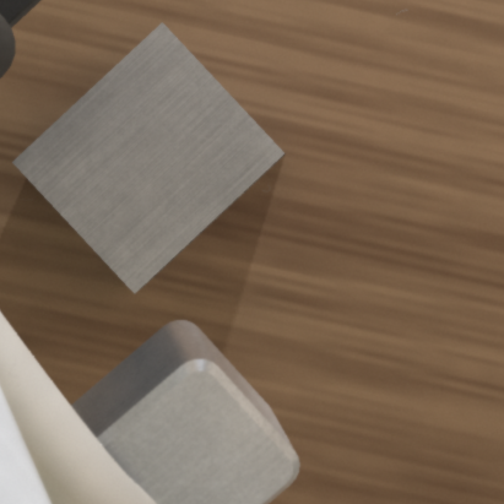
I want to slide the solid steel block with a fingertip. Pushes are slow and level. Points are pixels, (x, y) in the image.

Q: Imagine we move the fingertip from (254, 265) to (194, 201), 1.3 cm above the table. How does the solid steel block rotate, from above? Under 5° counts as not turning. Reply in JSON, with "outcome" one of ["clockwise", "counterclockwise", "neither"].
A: {"outcome": "neither"}
